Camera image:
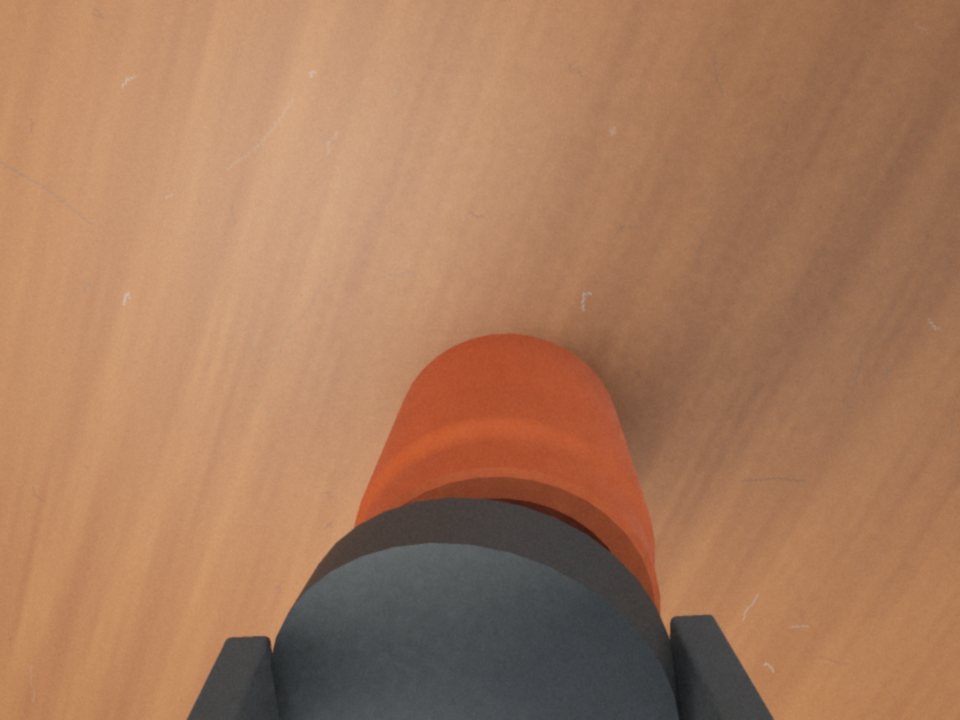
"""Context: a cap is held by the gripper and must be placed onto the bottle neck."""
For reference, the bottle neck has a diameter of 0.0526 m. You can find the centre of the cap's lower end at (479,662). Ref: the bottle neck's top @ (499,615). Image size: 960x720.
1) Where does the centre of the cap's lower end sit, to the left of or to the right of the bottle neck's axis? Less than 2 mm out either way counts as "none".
Left
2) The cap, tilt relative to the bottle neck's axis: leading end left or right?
Right
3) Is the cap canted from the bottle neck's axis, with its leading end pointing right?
Yes
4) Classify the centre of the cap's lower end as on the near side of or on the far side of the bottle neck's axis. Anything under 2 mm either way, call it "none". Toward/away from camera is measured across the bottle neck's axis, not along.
none
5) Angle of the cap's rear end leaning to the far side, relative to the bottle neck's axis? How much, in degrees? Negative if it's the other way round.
3
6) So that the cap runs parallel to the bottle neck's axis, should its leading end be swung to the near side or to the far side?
Far side
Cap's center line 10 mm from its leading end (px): (467,714)
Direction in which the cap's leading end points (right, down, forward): [0.17, -0.34, 0.93]
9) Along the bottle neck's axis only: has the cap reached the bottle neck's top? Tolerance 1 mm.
No
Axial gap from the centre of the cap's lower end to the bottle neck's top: 11.6 mm
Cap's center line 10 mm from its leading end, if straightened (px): (475,712)
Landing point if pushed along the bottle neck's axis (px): (483,613)
